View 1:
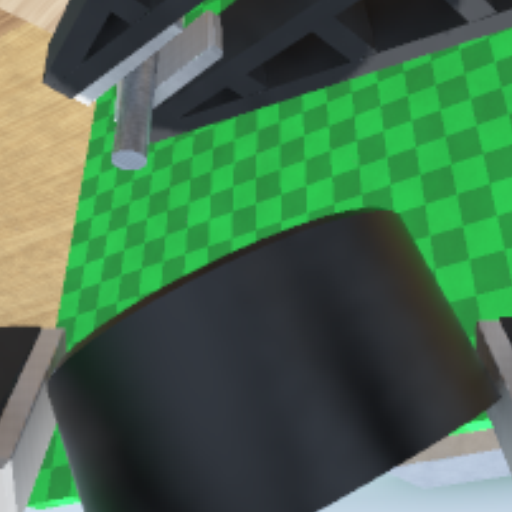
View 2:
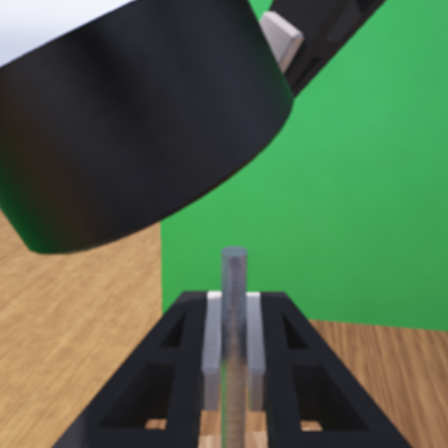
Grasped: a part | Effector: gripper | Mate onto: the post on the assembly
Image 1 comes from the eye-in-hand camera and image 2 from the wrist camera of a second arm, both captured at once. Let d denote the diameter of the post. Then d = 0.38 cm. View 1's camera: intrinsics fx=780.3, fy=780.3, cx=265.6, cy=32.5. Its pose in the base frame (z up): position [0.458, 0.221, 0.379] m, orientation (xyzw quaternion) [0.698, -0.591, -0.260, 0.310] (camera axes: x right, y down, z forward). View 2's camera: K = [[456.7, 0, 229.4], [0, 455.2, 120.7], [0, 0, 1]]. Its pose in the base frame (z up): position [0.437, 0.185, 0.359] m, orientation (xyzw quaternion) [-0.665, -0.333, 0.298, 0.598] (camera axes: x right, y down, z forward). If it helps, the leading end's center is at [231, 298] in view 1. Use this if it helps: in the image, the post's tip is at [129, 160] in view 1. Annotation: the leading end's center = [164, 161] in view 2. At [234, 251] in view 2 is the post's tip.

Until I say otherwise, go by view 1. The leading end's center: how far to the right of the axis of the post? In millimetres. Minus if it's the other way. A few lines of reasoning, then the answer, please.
Leading end at [231, 298], post at [129, 160]
Gap along the axis ≈ 14.6 mm
Pushed straight on, it lands at [233, 169]
Its miss has a component of 104.8 px right
Scale that way ≈ 9.32 px/mm
Offset = 104.8 / 9.32 = 11.2 mm
Final answer: 11.2
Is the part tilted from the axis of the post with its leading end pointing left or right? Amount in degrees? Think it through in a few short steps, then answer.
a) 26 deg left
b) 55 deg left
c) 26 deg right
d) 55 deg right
Leading end at [231, 298]
10 mm back along its center line: [276, 402]
If it were straight, that would be at [229, 408]
The difference has a component of 49.0 px right
At about 11.2 px/mm, that's 49.0 / 11.2 = 4.4 mm
Its back end leans asin(4.4 / 10) = 26° that way, so its leading end points left
Final answer: a
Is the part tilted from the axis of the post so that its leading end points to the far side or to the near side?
Near side
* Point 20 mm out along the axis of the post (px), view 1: [105, 349]
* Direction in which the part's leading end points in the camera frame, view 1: [-0.43, -0.79, 0.44]
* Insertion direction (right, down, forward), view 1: [-0.01, -0.73, 0.68]
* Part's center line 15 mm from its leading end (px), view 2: [103, 55]
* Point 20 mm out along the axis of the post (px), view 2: [235, 113]
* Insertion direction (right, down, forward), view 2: [0.00, 0.99, 0.12]
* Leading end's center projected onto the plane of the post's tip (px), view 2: [165, 271]
